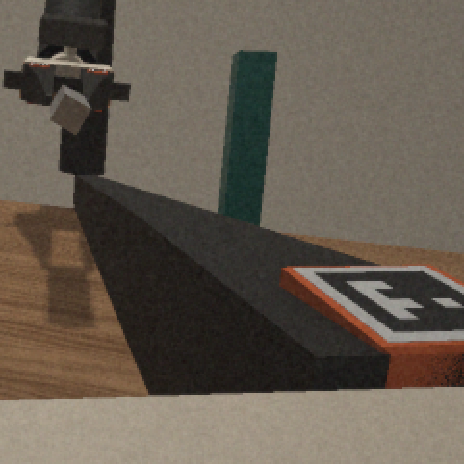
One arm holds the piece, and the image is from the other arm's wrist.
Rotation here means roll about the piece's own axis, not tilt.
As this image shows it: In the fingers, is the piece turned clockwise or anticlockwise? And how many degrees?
clockwise, 23 degrees

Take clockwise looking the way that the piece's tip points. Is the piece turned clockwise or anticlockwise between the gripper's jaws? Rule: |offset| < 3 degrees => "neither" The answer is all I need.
anticlockwise

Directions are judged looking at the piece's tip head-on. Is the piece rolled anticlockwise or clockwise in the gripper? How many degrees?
clockwise, 23 degrees

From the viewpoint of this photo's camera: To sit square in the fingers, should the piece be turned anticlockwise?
yes
